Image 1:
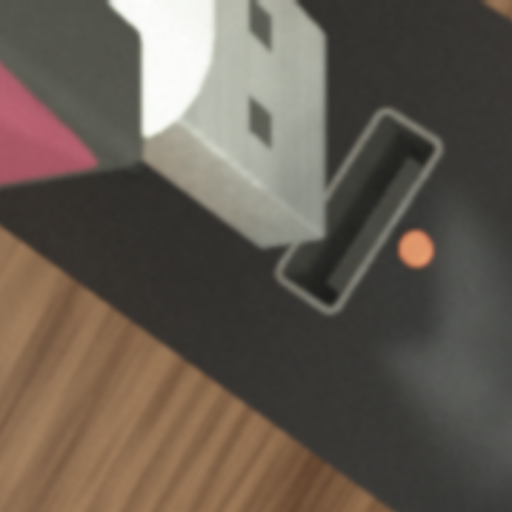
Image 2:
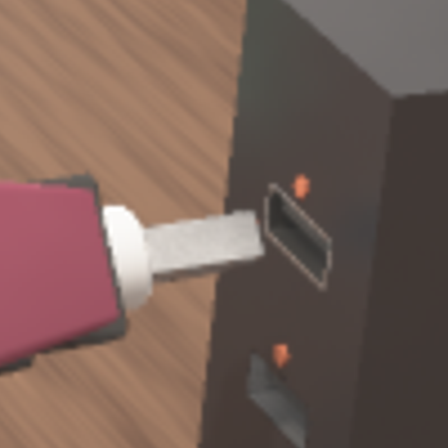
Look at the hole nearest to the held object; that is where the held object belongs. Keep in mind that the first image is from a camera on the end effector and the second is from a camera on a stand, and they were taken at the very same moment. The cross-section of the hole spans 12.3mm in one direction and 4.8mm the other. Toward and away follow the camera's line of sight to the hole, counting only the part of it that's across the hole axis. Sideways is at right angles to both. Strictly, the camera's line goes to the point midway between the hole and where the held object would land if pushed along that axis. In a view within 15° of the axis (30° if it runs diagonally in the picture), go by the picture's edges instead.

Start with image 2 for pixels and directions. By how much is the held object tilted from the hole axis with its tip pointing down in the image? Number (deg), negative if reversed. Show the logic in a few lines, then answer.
Tip at (231, 243)
10 mm back along its center line: (136, 258)
If it were straight, that would be at (133, 254)
The difference has a component of 4.4 px down in the image
At about 10.52 px/mm, that's 4.4 / 10.52 = 0.4 mm
Its rear end leans asin(0.4 / 10) = 2° that way, so its tip points up in the image
So: -2
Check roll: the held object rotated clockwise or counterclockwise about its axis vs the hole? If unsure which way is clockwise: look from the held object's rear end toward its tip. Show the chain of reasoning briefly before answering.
Across its tip, its midline runs from (226, 220) to (236, 266)
Matched to the hole, that would run from (233, 222) to (229, 264)
So it's rolled about 36° counterclockwise
So: Counterclockwise
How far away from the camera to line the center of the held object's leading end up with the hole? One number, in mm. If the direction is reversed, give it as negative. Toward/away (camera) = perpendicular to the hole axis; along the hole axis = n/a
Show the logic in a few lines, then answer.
Image 2: tip at (231, 243), hole at (297, 236)
Image 1: tip at (293, 143), hole at (358, 211)
Let g be the gap along the axis, d the offset away from image 2's camera, and s the offset downward in image 2
s ≈ 0.0 mm
In image 2 it looks 6.1 mm out along the axis: 0.9 g + 0.43 d = 6.1
In image 1 it looks 0.0 mm across the axis (right is positive): 0.76 d - 0.65 s = 0.0
Solving: g = 6.8 mm, d = 0.0 mm
So: 0.0
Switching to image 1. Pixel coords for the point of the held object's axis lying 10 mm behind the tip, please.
(163, 24)
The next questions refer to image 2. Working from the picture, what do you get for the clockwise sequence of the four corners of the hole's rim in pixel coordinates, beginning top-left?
(271, 185), (329, 242), (324, 287), (266, 230)
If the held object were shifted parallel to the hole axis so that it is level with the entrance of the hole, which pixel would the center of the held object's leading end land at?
(297, 236)
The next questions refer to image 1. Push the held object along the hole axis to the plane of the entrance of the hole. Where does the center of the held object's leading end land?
(358, 211)
